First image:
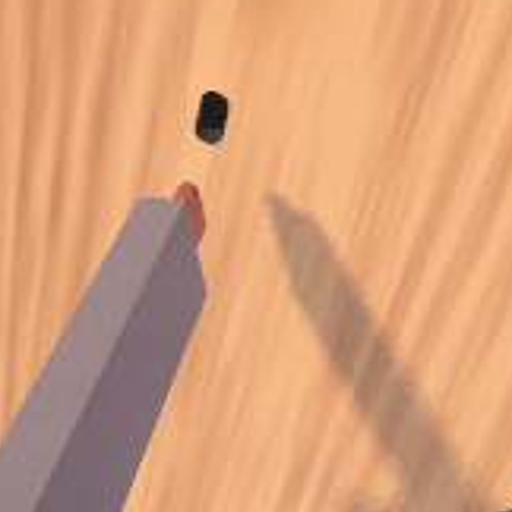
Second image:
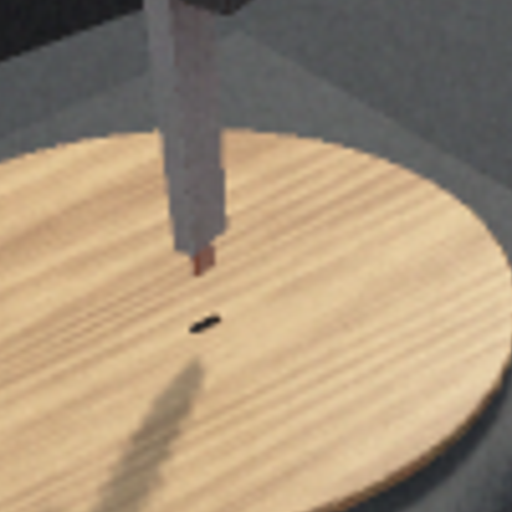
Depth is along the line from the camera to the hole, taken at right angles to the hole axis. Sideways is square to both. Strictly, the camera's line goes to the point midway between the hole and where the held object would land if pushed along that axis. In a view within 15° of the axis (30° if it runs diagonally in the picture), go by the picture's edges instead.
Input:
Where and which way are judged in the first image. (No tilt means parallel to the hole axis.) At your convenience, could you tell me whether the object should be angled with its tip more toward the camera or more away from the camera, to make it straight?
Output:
Toward
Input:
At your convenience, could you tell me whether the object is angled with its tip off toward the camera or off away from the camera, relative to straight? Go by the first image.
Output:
Away
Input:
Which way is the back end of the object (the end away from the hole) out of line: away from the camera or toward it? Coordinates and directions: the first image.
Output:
Toward it
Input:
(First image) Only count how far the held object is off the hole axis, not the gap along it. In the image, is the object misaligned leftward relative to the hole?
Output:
No
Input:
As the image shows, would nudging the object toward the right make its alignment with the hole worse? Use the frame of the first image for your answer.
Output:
Yes
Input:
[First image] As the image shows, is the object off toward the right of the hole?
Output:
Yes
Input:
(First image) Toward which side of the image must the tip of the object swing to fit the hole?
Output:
Left
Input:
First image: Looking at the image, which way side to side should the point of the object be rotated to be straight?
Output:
Left
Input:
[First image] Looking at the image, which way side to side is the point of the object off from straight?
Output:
Right
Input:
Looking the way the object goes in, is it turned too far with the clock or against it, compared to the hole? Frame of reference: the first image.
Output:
Against it
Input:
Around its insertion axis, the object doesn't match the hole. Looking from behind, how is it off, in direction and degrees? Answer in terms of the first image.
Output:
Counter-clockwise by 20°
